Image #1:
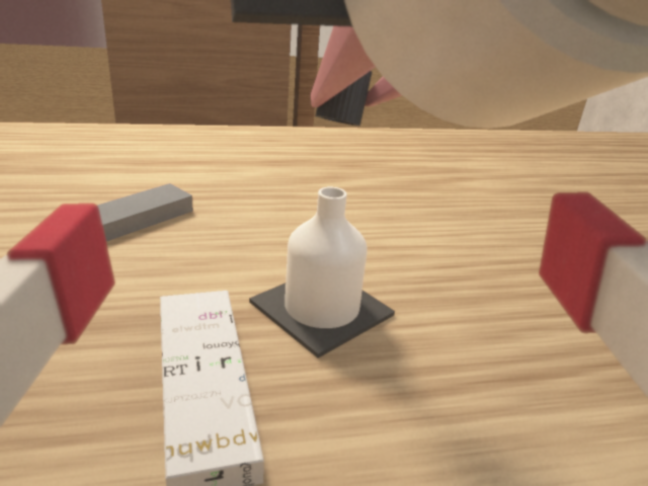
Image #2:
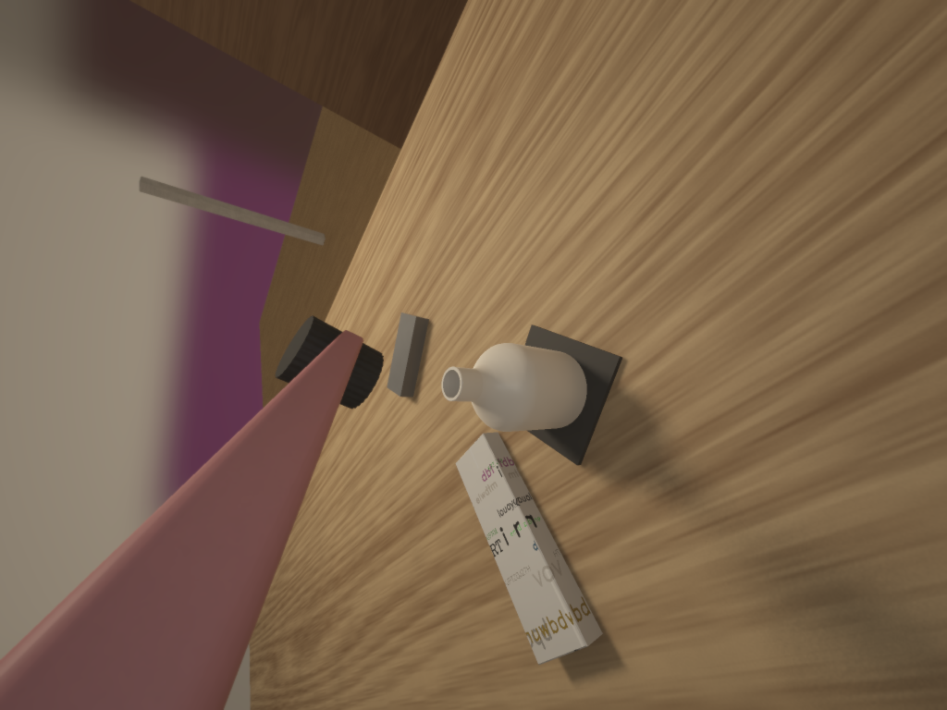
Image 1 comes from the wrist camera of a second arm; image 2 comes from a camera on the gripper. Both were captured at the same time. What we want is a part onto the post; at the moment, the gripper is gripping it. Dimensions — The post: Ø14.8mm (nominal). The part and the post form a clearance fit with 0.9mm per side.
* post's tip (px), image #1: (332, 192)
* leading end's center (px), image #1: (337, 121)
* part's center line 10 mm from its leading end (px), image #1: (342, 99)
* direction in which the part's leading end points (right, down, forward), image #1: [-0.21, 0.96, 0.15]
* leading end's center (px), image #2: (365, 379)
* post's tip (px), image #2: (451, 383)
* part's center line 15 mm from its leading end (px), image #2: (325, 360)
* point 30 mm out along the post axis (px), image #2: (385, 380)
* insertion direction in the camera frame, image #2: [0.75, 0.09, 0.66]
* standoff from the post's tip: 37.2 mm
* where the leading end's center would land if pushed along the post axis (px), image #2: (450, 384)
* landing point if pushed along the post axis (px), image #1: (331, 192)
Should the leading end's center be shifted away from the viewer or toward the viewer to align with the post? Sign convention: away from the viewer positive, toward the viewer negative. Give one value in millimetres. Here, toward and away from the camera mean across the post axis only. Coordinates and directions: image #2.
-0.8
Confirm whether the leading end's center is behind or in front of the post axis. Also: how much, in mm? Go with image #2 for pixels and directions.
behind, 0.8 mm
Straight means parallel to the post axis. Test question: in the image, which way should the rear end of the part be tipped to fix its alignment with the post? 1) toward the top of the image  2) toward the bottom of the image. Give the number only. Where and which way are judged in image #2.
2
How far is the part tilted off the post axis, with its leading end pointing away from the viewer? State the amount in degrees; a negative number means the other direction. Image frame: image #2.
-2
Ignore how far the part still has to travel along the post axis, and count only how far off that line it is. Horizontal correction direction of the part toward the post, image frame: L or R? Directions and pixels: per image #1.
R
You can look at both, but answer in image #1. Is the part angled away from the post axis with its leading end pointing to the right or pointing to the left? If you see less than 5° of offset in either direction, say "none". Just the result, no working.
left
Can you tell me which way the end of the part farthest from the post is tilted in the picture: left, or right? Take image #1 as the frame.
Right
